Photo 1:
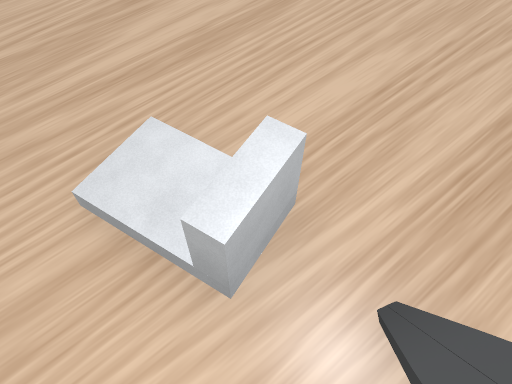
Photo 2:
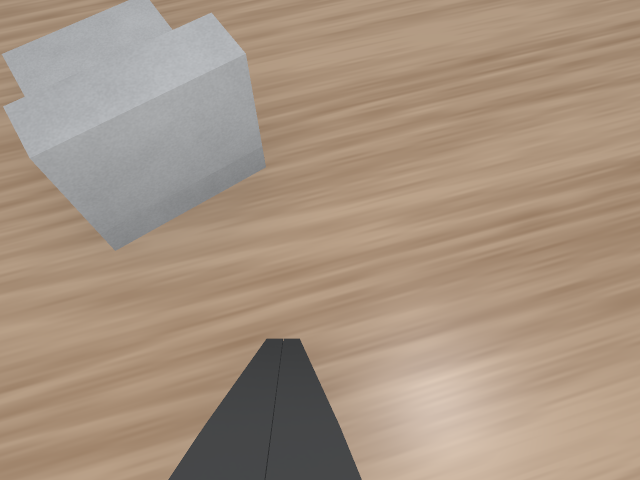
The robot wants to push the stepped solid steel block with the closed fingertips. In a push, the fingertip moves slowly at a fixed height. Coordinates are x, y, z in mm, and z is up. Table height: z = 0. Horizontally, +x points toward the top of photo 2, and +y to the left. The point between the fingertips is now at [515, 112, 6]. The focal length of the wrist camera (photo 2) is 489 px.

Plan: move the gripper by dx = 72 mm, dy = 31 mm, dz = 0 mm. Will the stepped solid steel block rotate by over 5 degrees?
Yes
